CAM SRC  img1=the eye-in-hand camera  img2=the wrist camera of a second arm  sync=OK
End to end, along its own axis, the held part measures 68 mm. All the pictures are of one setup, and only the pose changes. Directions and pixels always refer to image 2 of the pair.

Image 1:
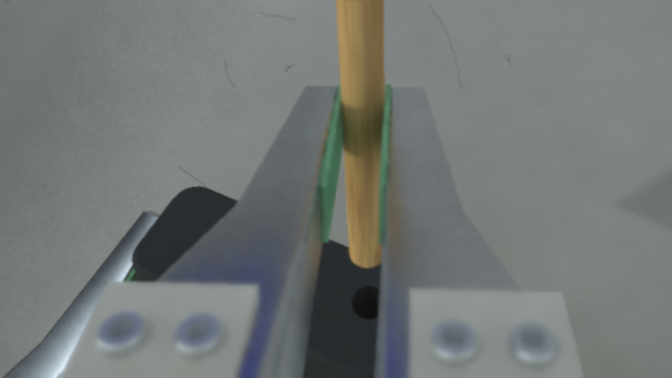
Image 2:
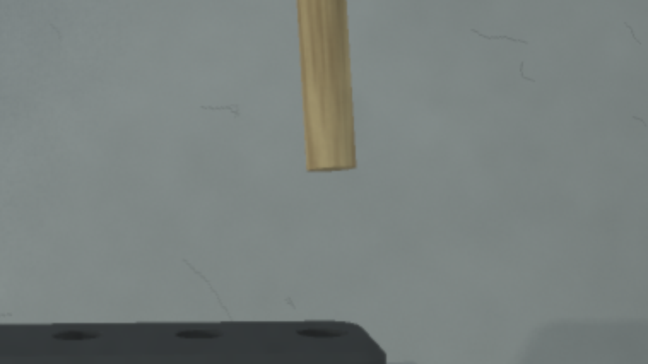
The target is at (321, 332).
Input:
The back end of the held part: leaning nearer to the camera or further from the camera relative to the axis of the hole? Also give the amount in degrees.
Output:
further, 5°
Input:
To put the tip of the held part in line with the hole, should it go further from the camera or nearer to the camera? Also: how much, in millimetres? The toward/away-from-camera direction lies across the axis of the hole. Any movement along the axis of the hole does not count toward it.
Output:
further, 2.0 mm
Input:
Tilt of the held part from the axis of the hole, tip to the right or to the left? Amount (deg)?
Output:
right, 4°

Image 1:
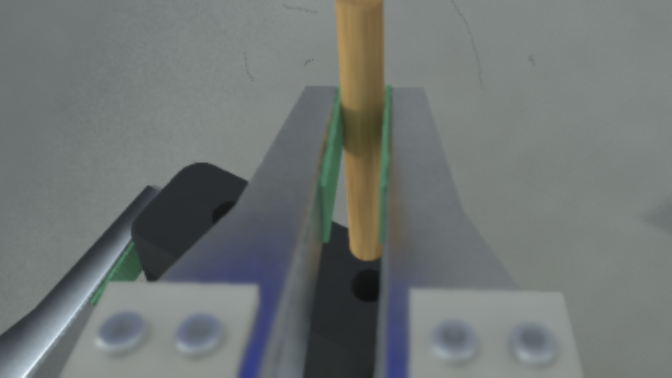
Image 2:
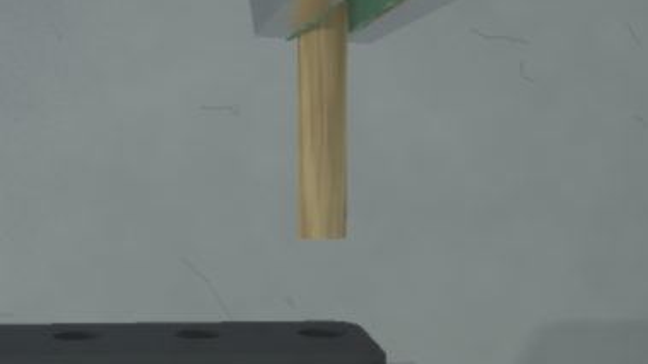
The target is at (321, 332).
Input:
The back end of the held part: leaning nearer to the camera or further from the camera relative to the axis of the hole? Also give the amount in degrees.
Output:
0°
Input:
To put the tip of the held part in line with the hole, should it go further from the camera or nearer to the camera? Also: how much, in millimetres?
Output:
0.0 mm
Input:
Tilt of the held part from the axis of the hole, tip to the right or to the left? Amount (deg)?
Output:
0°

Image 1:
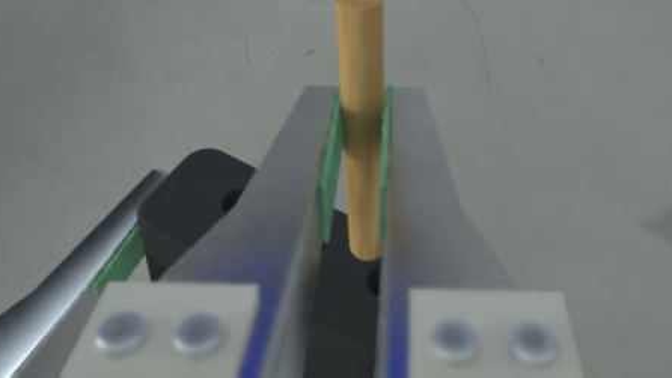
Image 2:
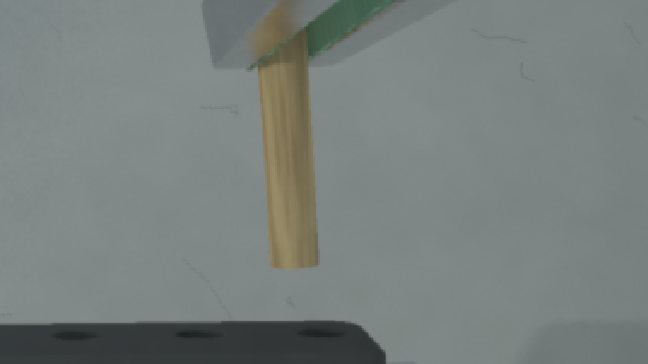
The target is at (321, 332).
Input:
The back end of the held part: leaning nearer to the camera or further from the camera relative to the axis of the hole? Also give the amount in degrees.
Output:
nearer, 2°
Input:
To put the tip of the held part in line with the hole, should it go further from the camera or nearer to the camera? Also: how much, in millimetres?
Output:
further, 1.3 mm
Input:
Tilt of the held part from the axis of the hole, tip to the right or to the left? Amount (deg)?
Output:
right, 3°

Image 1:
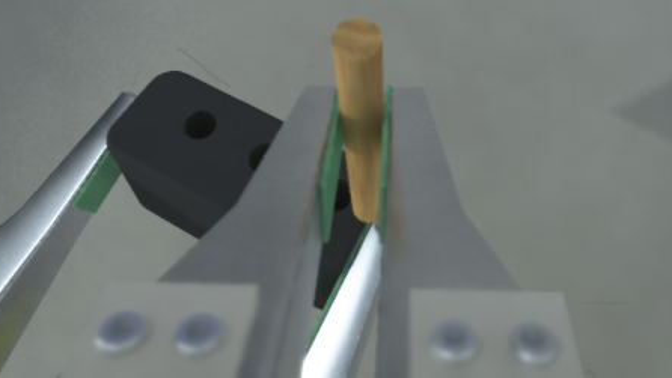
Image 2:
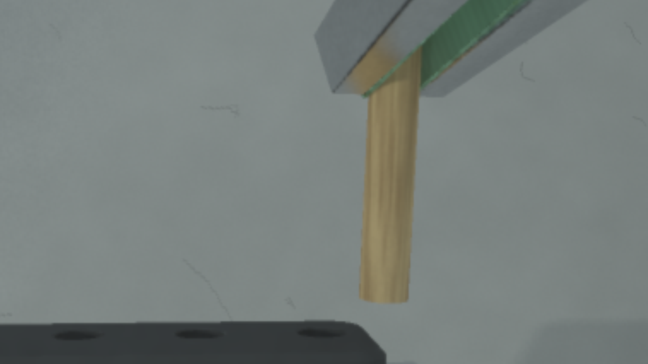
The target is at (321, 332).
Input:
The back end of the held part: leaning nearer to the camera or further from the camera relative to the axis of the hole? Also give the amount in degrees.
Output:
nearer, 3°
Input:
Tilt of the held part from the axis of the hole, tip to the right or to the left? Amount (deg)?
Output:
left, 2°

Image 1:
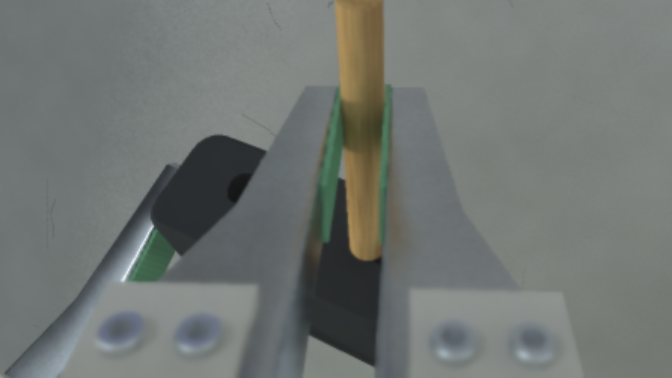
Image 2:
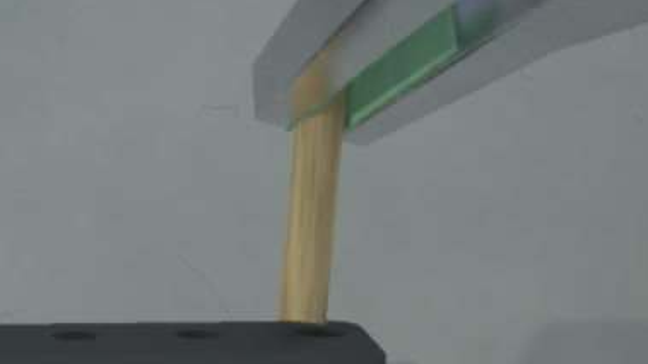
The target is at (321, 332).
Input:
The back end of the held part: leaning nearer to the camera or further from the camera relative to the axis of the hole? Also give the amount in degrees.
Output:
further, 13°
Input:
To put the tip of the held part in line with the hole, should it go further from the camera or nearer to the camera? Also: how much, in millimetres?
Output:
further, 2.2 mm
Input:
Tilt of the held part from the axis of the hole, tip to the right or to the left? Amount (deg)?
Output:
left, 5°

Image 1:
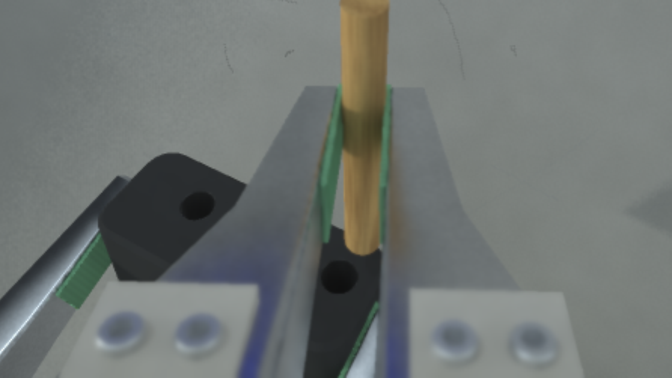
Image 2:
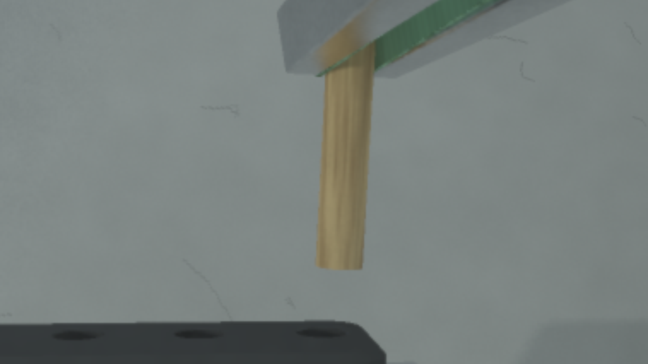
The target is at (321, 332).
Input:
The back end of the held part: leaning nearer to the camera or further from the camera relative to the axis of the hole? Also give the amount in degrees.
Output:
nearer, 1°
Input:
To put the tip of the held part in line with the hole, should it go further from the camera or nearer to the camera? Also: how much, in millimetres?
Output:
nearer, 5.3 mm
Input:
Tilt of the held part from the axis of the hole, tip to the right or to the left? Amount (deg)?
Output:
left, 3°
